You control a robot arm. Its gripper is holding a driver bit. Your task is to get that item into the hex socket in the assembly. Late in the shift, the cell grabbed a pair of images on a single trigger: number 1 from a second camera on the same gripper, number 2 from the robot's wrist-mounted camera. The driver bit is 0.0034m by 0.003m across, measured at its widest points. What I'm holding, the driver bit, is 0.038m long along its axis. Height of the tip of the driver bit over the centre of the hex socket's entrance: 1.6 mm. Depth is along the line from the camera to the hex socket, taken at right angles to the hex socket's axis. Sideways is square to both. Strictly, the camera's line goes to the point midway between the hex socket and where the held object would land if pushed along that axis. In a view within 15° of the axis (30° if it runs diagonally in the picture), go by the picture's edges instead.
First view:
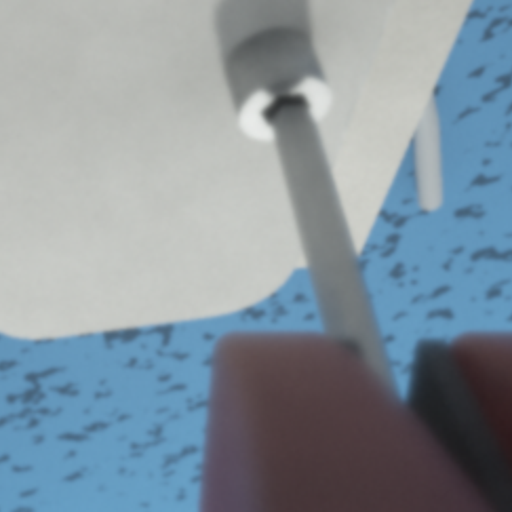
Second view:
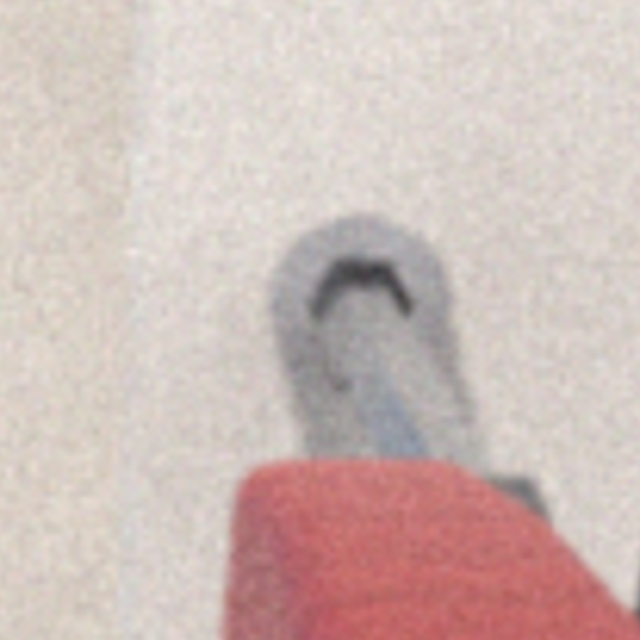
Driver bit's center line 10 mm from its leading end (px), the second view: x=413, y=420
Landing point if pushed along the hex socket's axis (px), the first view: x=286, y=103
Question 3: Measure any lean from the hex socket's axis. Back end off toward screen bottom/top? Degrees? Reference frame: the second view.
Toward screen bottom, 18°
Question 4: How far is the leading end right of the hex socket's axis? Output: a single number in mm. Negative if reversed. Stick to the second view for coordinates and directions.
0.0
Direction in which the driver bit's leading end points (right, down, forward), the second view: [0.00, -0.38, 0.93]
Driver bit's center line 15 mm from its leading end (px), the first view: x=327, y=244
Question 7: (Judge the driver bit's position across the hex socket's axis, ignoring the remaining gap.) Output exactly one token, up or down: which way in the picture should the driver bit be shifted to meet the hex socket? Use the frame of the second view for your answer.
up
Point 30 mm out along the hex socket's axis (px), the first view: x=409, y=465
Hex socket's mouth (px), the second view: x=359, y=305
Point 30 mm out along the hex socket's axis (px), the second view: x=390, y=334
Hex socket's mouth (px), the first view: x=285, y=109
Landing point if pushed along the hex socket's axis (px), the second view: x=360, y=323
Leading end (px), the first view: x=292, y=120
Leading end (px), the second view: x=361, y=324
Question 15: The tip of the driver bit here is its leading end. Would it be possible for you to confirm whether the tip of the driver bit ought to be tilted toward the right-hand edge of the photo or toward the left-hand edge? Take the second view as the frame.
It ought to be tilted toward the right-hand edge.
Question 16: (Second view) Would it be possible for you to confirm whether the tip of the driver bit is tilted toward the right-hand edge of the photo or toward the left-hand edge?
It is tilted toward the left-hand edge.
